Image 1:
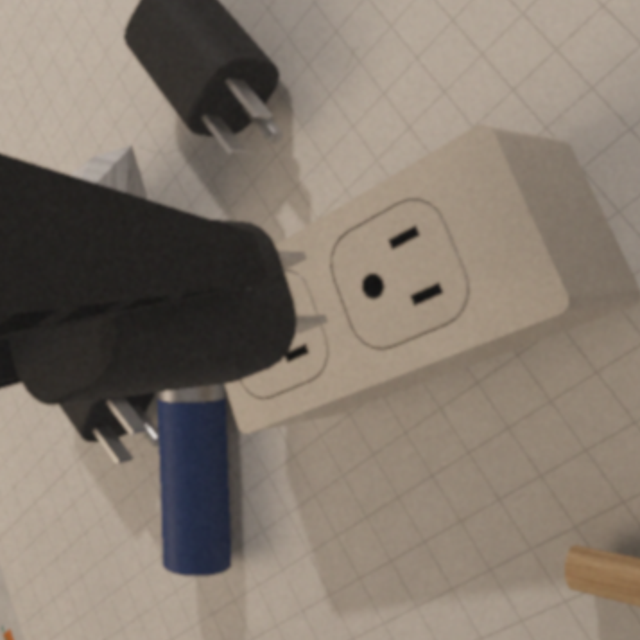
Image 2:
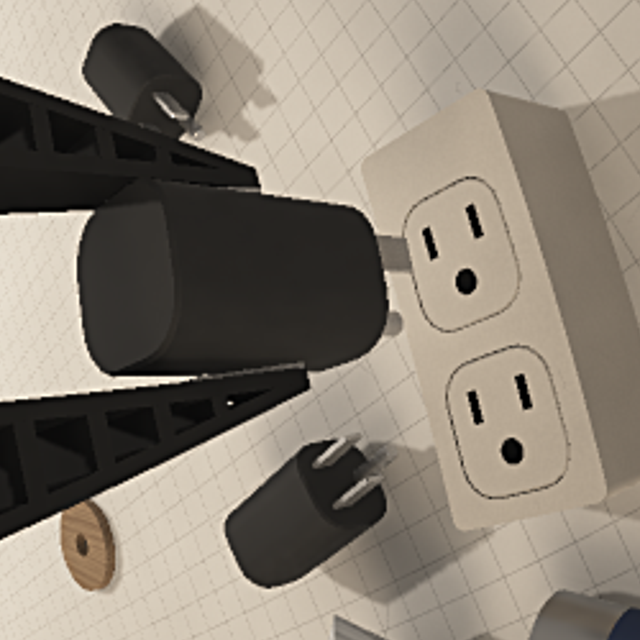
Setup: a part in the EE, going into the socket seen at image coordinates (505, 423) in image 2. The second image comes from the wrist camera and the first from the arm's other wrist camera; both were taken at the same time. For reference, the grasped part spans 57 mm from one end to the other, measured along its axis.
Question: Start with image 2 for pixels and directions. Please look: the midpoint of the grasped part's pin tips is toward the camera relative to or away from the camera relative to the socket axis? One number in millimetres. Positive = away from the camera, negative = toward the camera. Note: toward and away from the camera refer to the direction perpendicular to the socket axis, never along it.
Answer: 3.2
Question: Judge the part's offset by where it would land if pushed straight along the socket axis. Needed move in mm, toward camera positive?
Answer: 3.2 mm
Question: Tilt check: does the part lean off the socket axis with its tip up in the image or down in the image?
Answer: down
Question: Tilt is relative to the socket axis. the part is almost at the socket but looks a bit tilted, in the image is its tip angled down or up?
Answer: its tip is angled down.
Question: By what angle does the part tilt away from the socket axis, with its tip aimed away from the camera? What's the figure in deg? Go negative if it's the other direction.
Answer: -0.5
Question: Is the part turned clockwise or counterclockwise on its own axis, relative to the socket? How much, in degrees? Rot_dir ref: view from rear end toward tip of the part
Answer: clockwise, 1.6°
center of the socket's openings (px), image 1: [272, 335]
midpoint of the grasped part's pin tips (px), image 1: [284, 301]
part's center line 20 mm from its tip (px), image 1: [216, 303]
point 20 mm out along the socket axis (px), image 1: [213, 340]
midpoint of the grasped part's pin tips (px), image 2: [389, 293]
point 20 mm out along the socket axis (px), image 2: [446, 438]
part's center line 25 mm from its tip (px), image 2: [288, 287]
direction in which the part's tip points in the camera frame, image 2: [0.81, 0.07, 0.58]
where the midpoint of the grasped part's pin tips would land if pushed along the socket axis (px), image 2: [475, 289]
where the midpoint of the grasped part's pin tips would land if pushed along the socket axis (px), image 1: [367, 297]
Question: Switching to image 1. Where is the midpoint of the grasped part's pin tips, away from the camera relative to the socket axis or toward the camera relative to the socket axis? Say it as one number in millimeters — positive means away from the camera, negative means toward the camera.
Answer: -27.6
